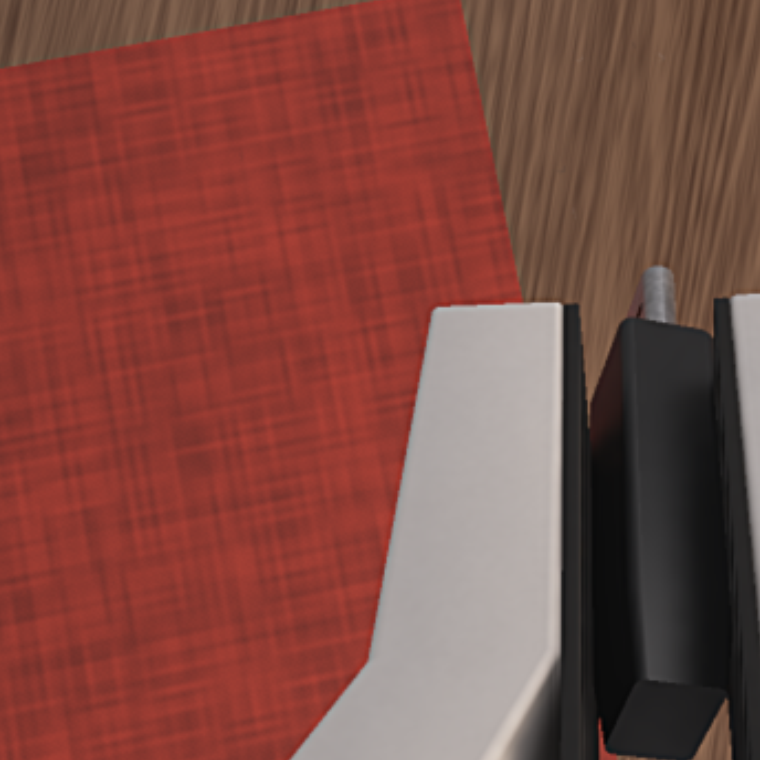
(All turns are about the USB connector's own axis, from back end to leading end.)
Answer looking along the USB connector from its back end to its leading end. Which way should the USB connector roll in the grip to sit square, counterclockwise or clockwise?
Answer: counterclockwise

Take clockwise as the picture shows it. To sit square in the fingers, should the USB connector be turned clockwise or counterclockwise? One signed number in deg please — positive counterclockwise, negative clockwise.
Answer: 17

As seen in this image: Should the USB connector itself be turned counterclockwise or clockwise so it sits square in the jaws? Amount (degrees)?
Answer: counterclockwise, 17°
